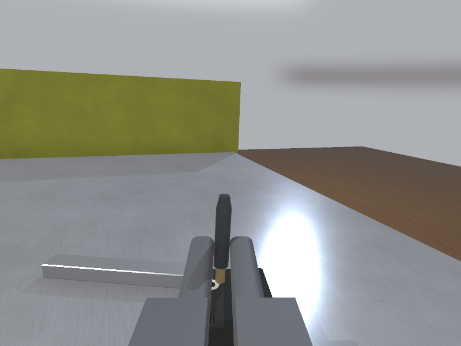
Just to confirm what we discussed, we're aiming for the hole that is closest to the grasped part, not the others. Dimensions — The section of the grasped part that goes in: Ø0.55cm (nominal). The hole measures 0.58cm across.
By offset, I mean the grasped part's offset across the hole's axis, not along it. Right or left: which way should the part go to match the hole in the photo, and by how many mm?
Left, 5 mm
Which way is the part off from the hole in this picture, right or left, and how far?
Right, 5 mm
